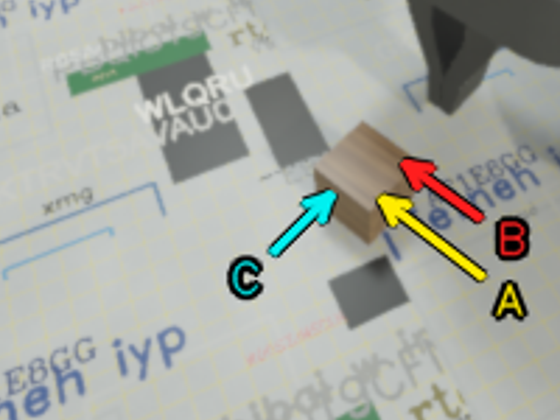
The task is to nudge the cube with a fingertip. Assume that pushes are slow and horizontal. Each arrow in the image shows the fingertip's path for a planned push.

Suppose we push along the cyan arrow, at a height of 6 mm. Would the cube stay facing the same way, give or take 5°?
No.
